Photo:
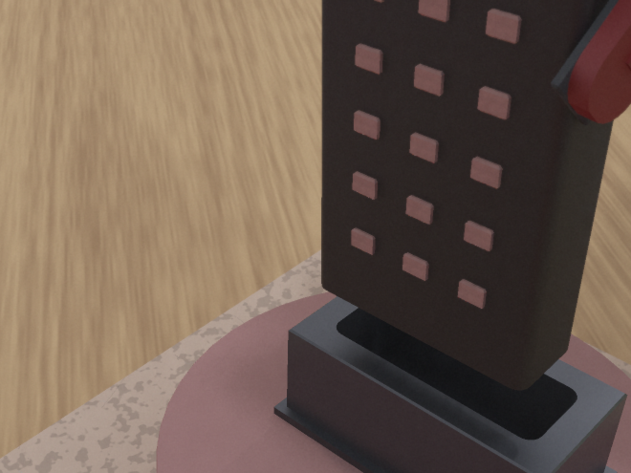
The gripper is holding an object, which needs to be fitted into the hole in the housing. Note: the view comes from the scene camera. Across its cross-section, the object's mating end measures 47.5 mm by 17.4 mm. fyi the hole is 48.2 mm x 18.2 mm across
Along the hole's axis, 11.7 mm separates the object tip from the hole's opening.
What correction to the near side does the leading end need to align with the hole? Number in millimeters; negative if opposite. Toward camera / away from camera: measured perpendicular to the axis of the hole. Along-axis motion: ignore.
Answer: -1.5

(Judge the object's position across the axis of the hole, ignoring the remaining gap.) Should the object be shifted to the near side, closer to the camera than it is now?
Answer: No

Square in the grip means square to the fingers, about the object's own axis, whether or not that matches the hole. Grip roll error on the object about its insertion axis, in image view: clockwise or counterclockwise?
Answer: counterclockwise

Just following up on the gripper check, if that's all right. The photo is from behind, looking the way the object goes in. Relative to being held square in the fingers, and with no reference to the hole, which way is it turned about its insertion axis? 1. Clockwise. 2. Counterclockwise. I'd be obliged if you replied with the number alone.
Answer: 2

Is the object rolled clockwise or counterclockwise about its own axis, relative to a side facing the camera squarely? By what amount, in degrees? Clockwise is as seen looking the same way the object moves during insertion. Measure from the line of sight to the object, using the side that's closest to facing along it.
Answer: 32° clockwise

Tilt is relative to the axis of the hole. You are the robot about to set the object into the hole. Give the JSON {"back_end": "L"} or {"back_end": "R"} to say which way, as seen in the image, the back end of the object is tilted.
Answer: {"back_end": "L"}

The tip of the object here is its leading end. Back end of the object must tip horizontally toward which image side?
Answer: Right

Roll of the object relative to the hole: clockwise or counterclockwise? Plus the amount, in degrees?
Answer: 0°

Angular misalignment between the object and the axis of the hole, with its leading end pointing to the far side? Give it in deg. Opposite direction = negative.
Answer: 0
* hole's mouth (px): (451, 359)
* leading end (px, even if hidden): (439, 316)
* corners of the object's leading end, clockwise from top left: (321, 287), (371, 252), (567, 348), (520, 393)
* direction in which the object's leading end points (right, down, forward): [0.03, 0.79, 0.61]
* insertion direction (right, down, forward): [0.00, 0.79, 0.61]
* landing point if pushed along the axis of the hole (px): (432, 361)
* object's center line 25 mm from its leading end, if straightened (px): (454, 207)
